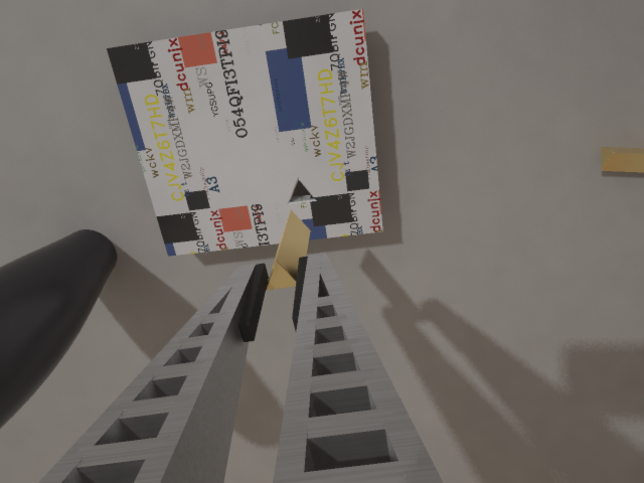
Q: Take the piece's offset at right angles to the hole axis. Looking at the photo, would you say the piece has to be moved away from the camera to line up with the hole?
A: No
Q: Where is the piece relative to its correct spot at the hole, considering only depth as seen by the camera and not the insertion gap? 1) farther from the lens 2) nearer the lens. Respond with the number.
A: 1
